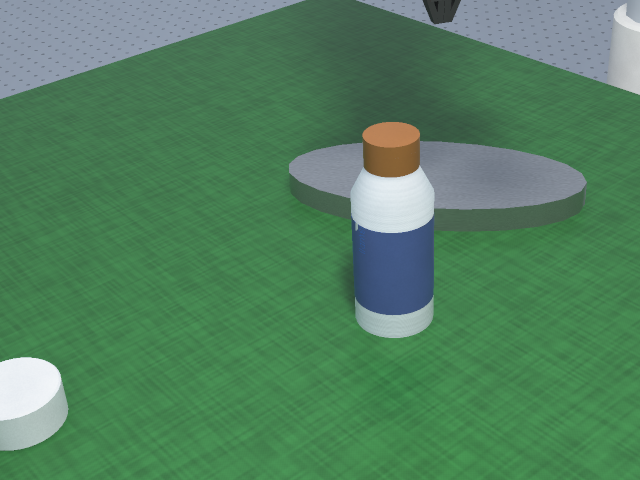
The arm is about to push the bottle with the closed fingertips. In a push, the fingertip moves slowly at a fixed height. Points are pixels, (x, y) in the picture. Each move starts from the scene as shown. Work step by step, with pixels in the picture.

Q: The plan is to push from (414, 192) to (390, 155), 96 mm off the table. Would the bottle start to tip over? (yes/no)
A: Center of mass: (392, 239)
The push is 96 mm up, and the edge of the base is 21 mm past the center of mass.
Tipping takes table friction over about 0.2, and most tables have more.
Answer: yes

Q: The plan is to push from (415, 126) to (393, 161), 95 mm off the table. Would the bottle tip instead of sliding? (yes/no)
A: Center of mass: (392, 239)
The push is 95 mm up, and the edge of the base is 21 mm past the center of mass.
Tipping takes table friction over about 0.2, and most tables have more.
Answer: yes
